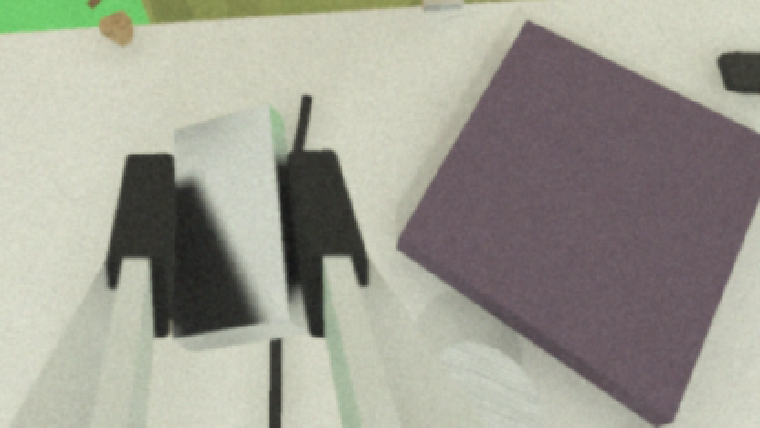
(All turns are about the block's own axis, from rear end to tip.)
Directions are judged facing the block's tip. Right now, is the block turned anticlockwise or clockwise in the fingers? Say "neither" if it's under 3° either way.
clockwise
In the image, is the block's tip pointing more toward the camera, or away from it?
away
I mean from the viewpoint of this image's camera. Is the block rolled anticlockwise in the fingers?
yes
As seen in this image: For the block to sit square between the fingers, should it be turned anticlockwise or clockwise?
clockwise
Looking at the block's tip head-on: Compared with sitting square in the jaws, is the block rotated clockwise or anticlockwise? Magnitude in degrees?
26° clockwise
